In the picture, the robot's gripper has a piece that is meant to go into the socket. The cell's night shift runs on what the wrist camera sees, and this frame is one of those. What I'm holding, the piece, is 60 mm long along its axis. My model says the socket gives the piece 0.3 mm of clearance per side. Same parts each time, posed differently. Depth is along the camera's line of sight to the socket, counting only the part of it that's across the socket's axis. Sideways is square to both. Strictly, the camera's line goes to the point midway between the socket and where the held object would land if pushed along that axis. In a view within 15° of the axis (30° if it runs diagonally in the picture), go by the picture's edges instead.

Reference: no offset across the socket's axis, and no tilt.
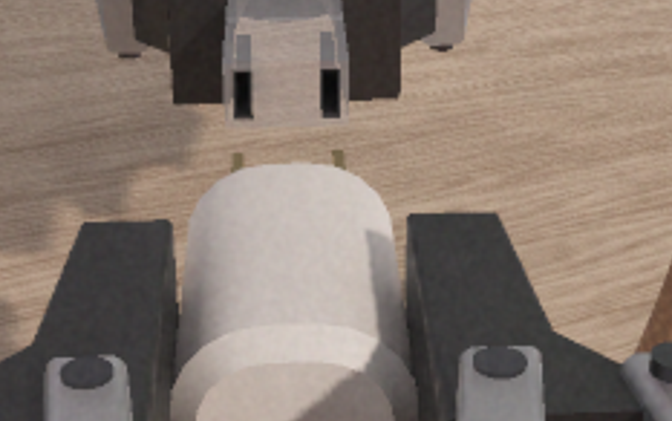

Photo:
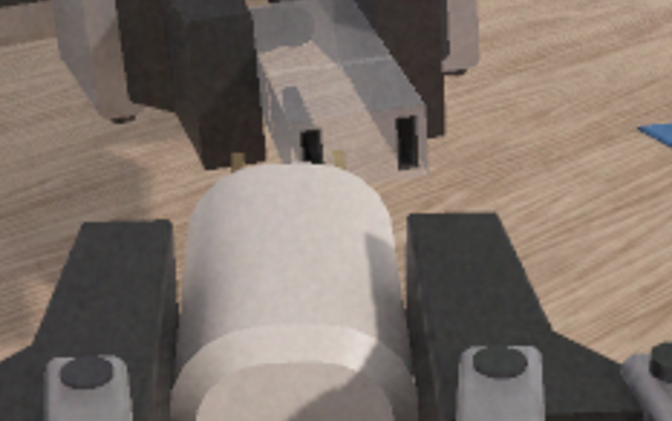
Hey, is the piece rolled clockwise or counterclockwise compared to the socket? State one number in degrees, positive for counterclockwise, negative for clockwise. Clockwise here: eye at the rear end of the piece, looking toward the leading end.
-3.7
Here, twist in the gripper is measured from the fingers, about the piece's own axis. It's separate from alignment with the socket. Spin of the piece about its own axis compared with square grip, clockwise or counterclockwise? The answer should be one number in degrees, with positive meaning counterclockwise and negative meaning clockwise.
0.0

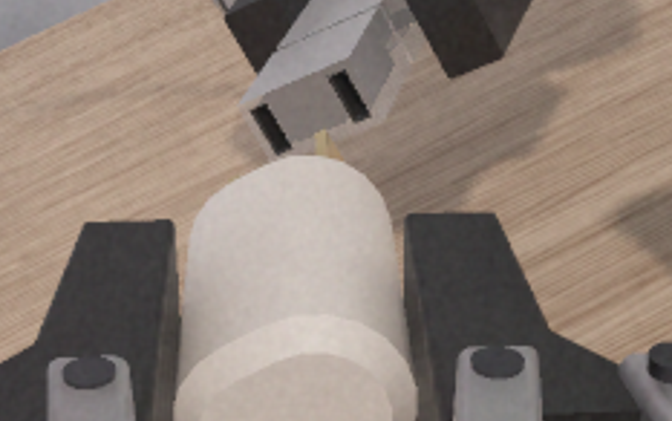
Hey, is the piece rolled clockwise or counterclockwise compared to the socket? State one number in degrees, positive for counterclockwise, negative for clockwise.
-0.9
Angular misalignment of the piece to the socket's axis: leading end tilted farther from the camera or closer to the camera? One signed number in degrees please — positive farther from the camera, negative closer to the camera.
11.3
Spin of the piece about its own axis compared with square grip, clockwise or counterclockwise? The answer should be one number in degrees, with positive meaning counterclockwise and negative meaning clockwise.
27.9
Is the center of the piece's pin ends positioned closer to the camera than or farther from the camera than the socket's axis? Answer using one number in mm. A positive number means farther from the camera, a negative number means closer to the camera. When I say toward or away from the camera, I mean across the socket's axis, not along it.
0.8

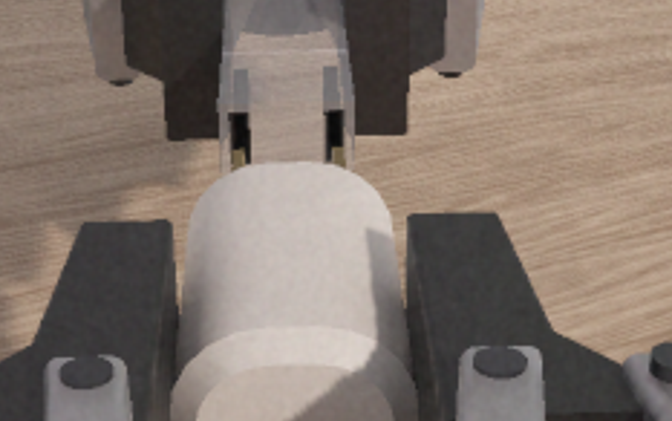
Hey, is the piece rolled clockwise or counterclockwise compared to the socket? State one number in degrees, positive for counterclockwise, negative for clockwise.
0.0
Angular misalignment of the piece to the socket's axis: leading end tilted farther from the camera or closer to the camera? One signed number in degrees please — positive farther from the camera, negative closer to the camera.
0.0
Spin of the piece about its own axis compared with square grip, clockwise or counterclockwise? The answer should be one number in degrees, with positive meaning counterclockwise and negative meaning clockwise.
0.0
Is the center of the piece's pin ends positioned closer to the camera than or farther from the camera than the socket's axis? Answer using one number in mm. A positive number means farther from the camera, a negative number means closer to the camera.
0.1
